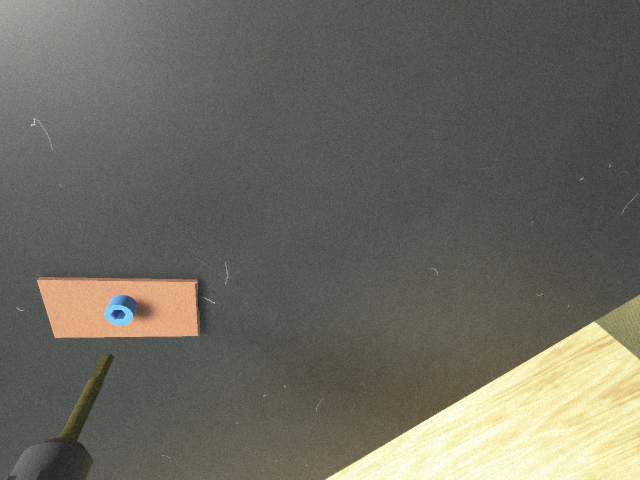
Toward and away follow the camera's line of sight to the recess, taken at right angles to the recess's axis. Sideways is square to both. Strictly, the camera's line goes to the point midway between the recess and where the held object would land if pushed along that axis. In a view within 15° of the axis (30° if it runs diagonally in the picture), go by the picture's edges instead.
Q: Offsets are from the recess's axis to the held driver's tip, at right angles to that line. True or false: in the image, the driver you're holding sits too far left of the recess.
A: False
